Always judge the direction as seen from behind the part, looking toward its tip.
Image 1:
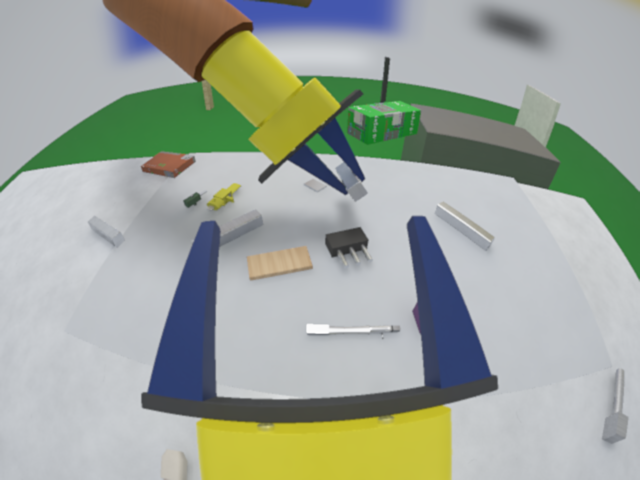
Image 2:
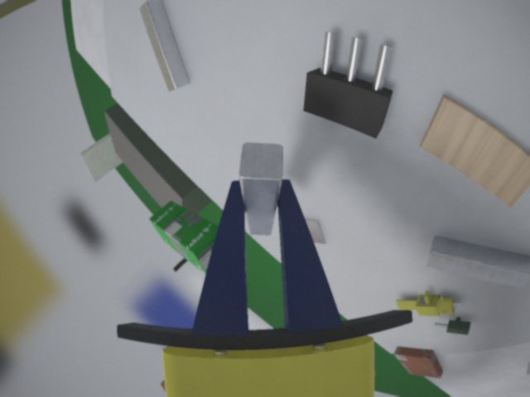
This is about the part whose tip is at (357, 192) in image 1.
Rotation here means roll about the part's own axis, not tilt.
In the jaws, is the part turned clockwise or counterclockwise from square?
counterclockwise
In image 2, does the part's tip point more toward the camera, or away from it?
toward
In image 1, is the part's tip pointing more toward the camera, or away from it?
toward
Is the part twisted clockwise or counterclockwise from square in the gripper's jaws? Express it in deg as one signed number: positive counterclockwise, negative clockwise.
6
